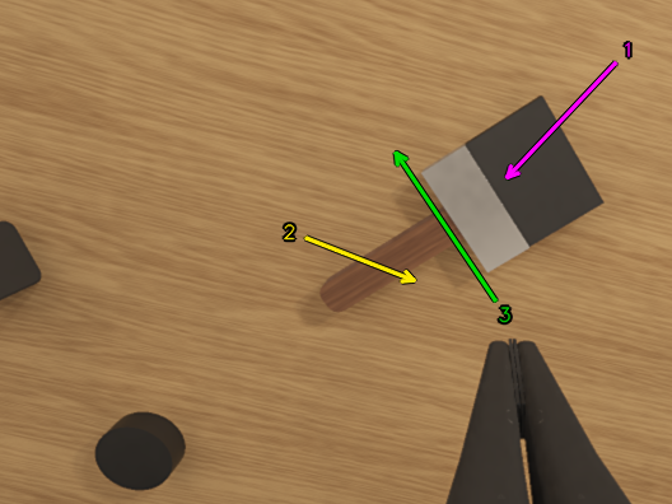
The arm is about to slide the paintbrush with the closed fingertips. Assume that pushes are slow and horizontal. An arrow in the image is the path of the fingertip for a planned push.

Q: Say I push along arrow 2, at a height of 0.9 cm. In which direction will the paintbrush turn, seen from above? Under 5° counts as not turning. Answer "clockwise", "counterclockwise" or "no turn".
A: counterclockwise

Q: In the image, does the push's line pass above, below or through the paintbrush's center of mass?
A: Below it

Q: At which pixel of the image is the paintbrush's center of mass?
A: [473, 210]

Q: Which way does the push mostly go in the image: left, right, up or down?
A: right

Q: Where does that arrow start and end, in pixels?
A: From [306, 238] to [413, 280]
